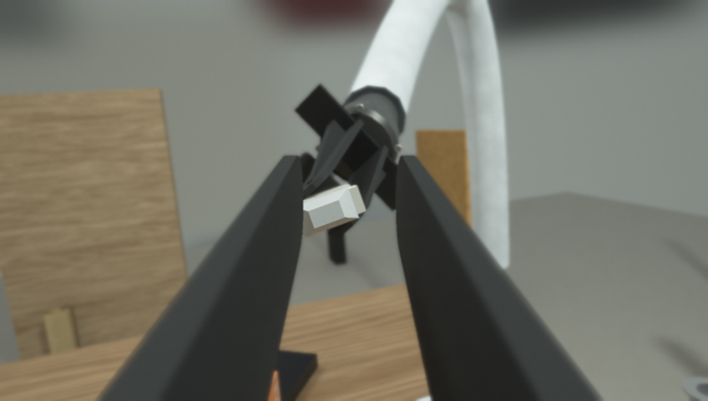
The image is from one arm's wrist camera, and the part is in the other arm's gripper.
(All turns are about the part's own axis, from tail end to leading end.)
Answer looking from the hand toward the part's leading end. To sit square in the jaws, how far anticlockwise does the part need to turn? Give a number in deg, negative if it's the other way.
-24.8

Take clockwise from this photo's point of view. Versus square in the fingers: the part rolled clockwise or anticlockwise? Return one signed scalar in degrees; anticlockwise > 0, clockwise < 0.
-24.8

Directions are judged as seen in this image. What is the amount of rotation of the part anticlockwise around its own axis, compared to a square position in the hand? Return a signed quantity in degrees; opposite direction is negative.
-24.8

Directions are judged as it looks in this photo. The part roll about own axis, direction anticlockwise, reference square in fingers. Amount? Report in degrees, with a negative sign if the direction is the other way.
-24.8
